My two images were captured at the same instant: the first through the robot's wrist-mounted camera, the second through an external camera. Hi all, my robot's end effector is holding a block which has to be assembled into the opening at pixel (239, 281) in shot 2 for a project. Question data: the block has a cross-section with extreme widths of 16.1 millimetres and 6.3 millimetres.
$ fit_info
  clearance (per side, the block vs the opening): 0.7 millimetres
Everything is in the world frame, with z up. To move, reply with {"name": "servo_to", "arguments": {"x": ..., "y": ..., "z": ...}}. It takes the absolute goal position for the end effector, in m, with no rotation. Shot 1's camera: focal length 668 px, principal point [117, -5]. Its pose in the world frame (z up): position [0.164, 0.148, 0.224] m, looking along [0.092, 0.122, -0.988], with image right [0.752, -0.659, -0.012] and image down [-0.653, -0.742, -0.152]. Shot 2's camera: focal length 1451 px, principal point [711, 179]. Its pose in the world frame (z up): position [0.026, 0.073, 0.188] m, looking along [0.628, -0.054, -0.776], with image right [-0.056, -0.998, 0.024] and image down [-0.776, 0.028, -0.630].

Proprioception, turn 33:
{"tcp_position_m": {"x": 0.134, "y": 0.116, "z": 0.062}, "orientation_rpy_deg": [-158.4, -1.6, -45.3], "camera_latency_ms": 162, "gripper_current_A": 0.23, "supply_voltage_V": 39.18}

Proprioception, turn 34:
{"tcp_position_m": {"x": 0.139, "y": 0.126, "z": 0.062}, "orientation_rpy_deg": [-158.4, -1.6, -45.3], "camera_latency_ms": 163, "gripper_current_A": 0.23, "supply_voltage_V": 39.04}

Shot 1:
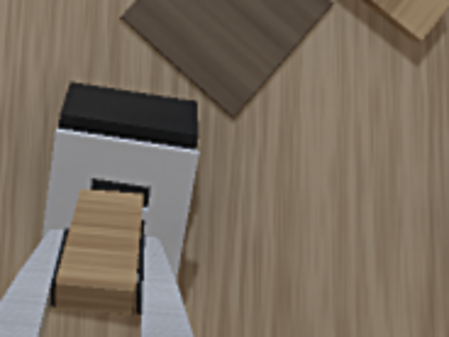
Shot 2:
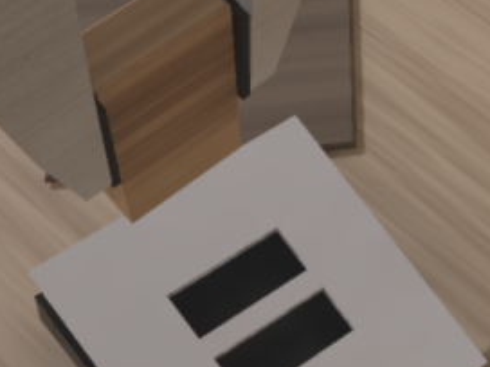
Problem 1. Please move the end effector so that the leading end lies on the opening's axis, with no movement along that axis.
{"name": "servo_to", "arguments": {"x": 0.133, "y": 0.118, "z": 0.058}}
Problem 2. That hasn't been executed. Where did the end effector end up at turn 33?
{"x": 0.134, "y": 0.116, "z": 0.062}
